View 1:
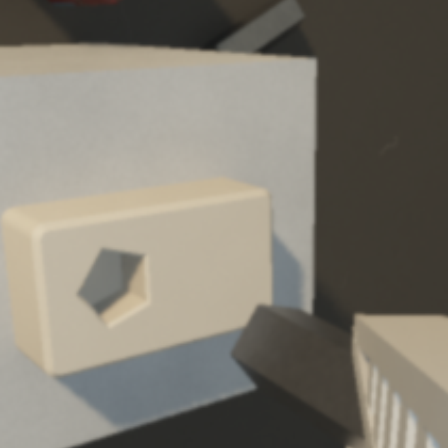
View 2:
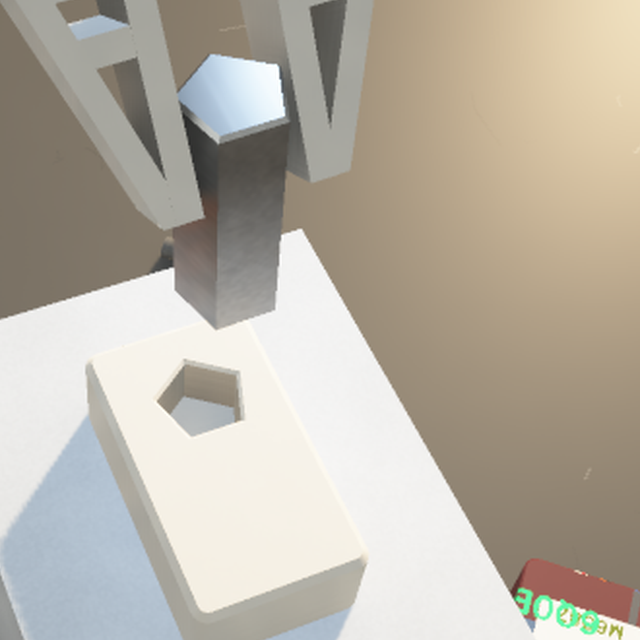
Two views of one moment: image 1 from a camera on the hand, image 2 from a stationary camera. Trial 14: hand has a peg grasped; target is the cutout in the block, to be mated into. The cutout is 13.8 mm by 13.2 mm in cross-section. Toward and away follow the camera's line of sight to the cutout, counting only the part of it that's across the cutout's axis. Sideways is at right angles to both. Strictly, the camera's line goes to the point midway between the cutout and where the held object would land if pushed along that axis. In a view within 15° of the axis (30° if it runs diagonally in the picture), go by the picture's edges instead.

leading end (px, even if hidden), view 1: (267, 341)
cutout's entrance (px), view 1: (117, 286)
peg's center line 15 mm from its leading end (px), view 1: (332, 379)
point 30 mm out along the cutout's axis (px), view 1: (206, 336)
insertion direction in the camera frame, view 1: [-0.58, -0.27, 0.77]
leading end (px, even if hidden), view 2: (228, 289)
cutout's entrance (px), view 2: (202, 397)
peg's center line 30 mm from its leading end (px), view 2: (232, 133)
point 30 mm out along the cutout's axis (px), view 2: (209, 281)
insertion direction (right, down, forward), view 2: [-0.03, 0.54, 0.84]
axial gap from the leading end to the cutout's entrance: 36.6 mm
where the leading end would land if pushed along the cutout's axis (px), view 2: (216, 432)
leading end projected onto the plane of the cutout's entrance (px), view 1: (150, 280)
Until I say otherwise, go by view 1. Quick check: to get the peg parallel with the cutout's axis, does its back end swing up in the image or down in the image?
up
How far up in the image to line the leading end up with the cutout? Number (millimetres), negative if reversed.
-3.7
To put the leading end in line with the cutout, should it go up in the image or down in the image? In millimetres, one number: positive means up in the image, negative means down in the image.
-3.7
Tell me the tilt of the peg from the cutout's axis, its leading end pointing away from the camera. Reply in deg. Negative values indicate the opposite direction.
-1
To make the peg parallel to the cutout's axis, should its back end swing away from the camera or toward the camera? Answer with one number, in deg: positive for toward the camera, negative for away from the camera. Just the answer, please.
1
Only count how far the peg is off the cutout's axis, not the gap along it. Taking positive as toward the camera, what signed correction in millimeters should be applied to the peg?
+5.6 mm
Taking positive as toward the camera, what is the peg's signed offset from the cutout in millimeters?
-5.6 mm
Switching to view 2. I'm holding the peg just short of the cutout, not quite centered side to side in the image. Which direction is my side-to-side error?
Rightward.
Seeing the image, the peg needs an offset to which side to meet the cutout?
The left
